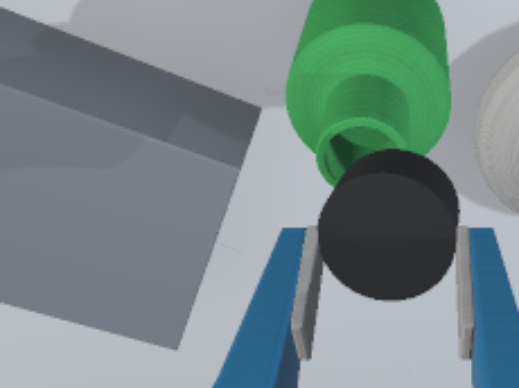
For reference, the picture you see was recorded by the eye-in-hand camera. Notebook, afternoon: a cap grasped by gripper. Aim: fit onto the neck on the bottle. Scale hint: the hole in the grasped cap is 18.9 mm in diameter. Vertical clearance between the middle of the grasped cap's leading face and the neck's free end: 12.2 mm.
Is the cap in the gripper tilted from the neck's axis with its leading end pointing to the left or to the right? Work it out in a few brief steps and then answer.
Leading end at [396, 209]
10 mm back along its center line: [388, 231]
If it were straight, that would be at [395, 245]
The difference has a component of 7.6 px to the left
At about 5.94 px/mm, that's 7.6 / 5.94 = 1.3 mm
Its rear end leans asin(1.3 / 10) = 7° that way, so its leading end points to the right
So: right
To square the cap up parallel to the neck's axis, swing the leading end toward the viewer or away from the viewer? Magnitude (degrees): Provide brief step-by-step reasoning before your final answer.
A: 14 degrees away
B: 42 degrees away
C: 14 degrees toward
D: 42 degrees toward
If it were straight, the cap would be seen about 37° from end-on
It's seen about 23° from end-on
Its rear end leans 37 - 23 = 14° toward the viewer, so its leading end points away from the viewer
So: C
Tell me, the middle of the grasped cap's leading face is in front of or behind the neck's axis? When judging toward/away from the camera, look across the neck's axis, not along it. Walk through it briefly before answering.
Leading end at [396, 209], neck at [362, 160]
Gap along the axis ≈ 12.2 mm
Pushed straight on, it lands at [397, 172]
Its miss has a component of 9.1 px away from the viewer
Scale that way ≈ 4.35 px/mm
Offset = 9.1 / 4.35 = 2.1 mm
So: behind
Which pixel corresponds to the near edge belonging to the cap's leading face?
[403, 149]
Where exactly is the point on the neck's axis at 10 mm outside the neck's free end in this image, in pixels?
[359, 190]
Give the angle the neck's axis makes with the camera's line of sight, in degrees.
33 degrees
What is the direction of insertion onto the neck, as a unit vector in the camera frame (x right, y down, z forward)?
[-0.01, -0.64, 0.76]
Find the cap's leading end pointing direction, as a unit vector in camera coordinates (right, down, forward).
[0.09, -0.42, 0.90]
